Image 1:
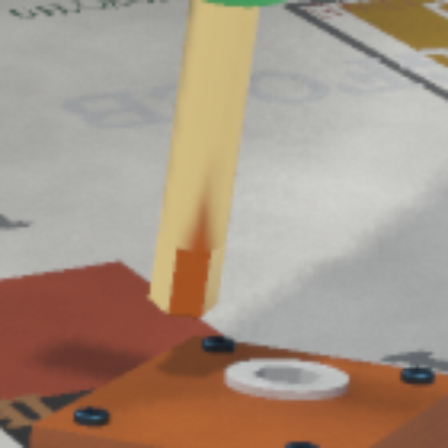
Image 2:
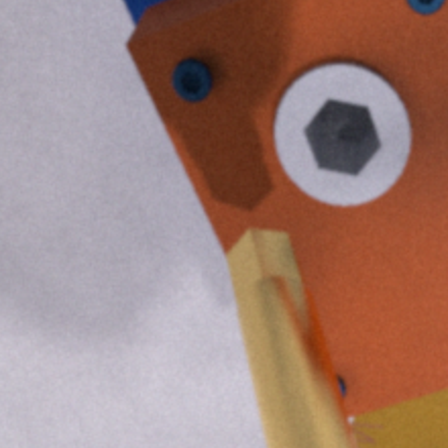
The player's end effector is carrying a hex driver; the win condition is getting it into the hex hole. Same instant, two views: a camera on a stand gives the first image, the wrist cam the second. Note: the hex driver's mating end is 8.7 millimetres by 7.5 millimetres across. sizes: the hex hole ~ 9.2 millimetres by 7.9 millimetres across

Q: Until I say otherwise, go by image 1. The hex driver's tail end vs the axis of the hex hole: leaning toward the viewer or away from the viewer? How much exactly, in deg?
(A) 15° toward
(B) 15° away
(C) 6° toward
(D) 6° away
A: A

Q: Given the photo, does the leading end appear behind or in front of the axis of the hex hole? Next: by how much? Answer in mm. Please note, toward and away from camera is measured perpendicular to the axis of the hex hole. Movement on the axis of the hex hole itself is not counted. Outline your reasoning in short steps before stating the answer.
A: Image 1: leading end at (182, 304), hex hole at (287, 375)
Image 2: leading end at (262, 257), hex hole at (342, 138)
Let g be the gap along the axis, d the offset away from image 1's camera, and s the offset to the right in image 1
s ≈ -13.7 mm
In image 1 it looks 8.0 mm out along the axis: 0.97 g + 0.25 d = 8.0
In image 2 it looks -8.0 mm across the axis (right is positive): -0.73 d + 0.68 s = -8.0
Solving: g = 8.7 mm, d = -1.8 mm
=> 1.8 mm in front

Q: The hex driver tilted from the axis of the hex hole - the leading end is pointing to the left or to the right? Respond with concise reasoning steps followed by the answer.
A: Leading end at (182, 304)
30 mm back along its center line: (212, 92)
If it were straight, that would be at (196, 70)
The difference has a component of 17.3 px to the right
At about 8.1 px/mm, that's 17.3 / 8.1 = 2.1 mm
Its tail end leans asin(2.1 / 30) = 4° that way, so its leading end points to the left
=> Left
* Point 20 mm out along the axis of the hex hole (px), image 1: (297, 221)
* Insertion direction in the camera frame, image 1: [-0.06, 0.97, 0.21]
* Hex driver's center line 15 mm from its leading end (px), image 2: (283, 337)
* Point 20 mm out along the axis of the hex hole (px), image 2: (336, 210)
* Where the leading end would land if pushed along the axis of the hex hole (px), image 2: (268, 224)
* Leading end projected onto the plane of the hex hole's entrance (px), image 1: (178, 372)
